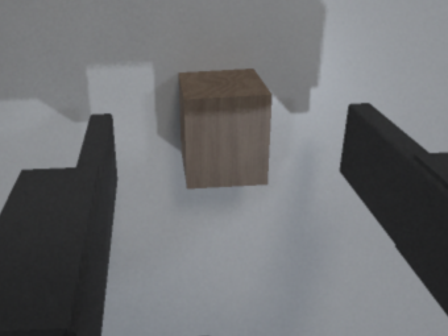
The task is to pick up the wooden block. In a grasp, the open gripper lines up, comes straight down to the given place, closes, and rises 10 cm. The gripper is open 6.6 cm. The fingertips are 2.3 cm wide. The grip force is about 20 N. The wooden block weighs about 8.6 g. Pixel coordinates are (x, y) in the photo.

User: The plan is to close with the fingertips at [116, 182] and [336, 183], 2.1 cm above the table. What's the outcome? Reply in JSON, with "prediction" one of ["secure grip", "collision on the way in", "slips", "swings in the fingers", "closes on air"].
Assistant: {"prediction": "closes on air"}
